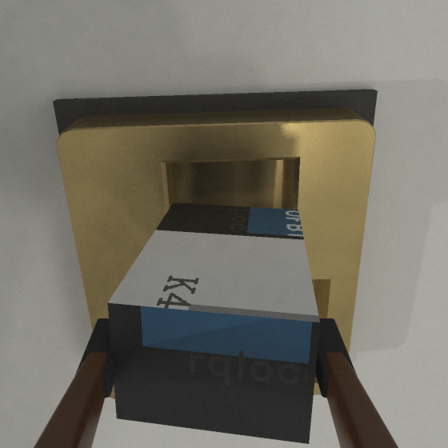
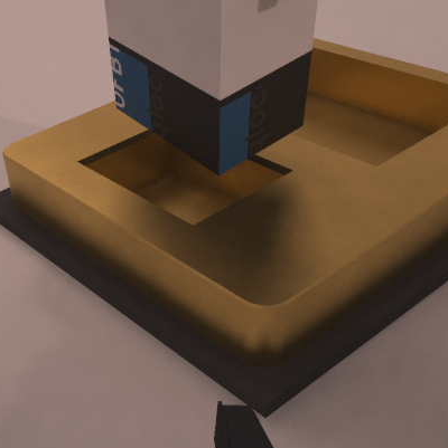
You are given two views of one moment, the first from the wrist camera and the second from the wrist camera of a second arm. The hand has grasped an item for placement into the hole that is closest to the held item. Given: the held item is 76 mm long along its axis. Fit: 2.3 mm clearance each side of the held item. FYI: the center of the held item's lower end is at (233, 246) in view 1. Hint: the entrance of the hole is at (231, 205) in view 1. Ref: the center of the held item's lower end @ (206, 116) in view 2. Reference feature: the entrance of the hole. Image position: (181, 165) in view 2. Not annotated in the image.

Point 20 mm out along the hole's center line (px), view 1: (232, 226)
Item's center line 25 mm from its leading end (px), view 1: (228, 275)
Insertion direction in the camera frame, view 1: [0.00, -0.36, 0.93]
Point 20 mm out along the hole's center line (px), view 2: (178, 116)
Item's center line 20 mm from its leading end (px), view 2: (206, 68)
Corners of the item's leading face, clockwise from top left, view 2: (116, 108), (196, 66), (303, 125), (219, 176)
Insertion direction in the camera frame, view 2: [0.09, 0.77, 0.63]
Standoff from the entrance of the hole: 15 mm
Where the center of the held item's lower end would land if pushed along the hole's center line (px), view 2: (207, 152)
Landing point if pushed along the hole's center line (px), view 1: (232, 229)
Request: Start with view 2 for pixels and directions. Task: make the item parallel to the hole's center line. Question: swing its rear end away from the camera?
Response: Yes
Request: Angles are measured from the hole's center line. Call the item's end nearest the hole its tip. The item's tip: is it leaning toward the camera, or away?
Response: away
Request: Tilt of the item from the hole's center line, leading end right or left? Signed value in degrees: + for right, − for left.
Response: -1
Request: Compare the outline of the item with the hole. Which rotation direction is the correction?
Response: Counterclockwise
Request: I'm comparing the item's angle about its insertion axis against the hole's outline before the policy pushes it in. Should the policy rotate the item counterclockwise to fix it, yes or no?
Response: Yes.
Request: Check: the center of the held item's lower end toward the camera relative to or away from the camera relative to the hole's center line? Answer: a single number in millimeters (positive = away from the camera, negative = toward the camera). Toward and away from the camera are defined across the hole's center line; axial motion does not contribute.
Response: 10
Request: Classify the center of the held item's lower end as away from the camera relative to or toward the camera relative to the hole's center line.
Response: Away
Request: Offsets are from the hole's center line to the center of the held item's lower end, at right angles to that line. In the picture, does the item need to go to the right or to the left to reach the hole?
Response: It needs to go to the left.
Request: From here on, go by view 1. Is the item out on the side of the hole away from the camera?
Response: Yes
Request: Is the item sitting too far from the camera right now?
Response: Yes
